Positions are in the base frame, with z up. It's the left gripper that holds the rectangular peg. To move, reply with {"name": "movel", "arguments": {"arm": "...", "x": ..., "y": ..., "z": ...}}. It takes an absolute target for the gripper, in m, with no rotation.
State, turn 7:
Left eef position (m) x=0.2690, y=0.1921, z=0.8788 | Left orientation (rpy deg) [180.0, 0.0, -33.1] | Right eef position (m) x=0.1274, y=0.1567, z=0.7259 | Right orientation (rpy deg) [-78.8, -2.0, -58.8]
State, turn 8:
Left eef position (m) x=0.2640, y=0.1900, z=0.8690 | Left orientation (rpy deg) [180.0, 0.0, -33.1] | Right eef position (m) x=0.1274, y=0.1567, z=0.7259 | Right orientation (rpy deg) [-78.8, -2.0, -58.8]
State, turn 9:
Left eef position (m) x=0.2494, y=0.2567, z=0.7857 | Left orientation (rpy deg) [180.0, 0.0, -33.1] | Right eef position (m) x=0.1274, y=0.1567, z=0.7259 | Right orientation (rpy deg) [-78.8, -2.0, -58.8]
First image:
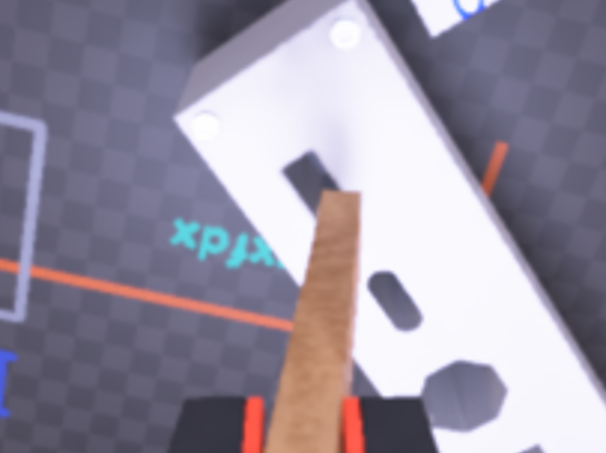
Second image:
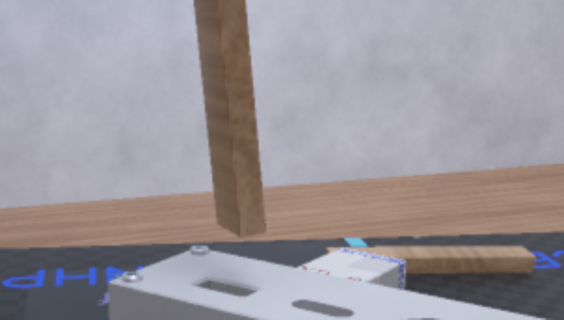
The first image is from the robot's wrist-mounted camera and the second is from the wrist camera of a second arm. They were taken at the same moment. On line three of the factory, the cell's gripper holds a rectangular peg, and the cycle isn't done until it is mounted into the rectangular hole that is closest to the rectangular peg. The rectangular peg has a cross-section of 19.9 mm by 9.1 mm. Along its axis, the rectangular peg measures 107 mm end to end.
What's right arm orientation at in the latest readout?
[-78.8, -2.0, -58.8]

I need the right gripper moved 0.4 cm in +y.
{"name": "movel", "arguments": {"arm": "right", "x": 0.1274, "y": 0.1607, "z": 0.7259}}
